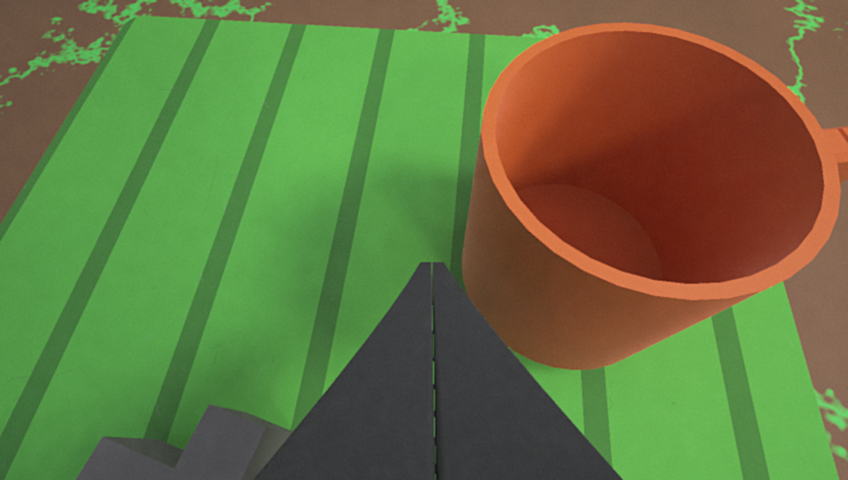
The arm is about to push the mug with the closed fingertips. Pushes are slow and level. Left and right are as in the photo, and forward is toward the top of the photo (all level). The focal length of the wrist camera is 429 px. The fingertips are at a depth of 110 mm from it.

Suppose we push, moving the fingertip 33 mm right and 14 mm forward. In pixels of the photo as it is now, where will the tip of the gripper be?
[555, 235]

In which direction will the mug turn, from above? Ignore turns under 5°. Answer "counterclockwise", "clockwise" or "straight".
straight
